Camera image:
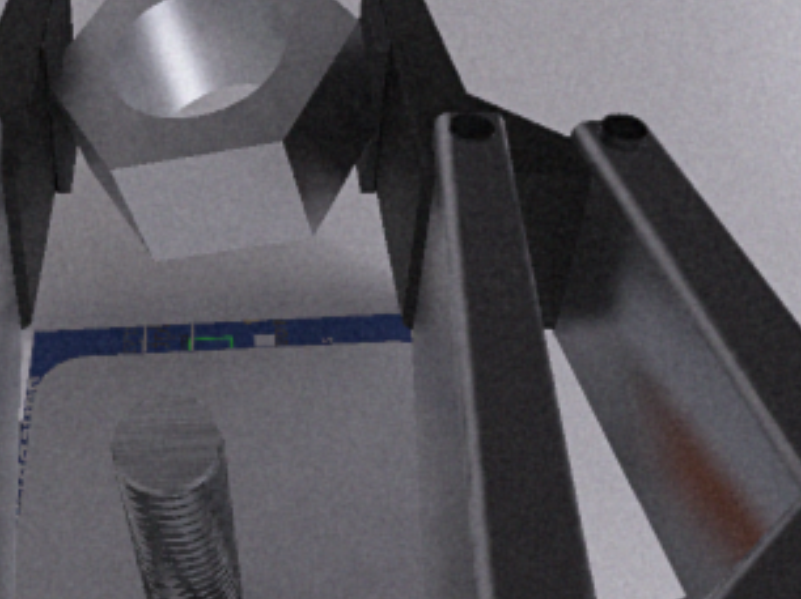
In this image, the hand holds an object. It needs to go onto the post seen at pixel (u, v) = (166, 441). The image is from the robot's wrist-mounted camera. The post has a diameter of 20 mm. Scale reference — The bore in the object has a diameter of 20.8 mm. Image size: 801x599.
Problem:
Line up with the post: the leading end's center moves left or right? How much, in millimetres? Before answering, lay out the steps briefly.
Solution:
Leading end at [232, 145], post at [166, 441]
Gap along the axis ≈ 76.9 mm
Pushed straight on, it lands at [260, 471]
Its miss has a component of 89.1 px right
Scale that way ≈ 5.9 px/mm
Offset = 89.1 / 5.9 = 15.1 mm
So: 15.1 mm left
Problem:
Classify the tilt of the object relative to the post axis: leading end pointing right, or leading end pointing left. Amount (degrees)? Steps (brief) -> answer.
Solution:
Leading end at [232, 145]
10 mm back along its center line: [212, 91]
If it were straight, that would be at [227, 85]
The difference has a component of 15.6 px left
At about 8.5 px/mm, that's 15.6 / 8.5 = 1.8 mm
Its back end leans asin(1.8 / 10) = 10° that way, so its leading end points right
So: 10° right
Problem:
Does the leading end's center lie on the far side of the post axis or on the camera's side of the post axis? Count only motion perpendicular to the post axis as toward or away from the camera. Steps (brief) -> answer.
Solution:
Leading end at [232, 145], post at [166, 441]
Gap along the axis ≈ 76.9 mm
Pushed straight on, it lands at [260, 471]
Its miss has a component of 43.5 px towards the camera
Scale that way ≈ 5.29 px/mm
Offset = 43.5 / 5.29 = 8.2 mm
So: camera's side
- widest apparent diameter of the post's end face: 106 px
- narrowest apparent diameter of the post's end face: 92 px
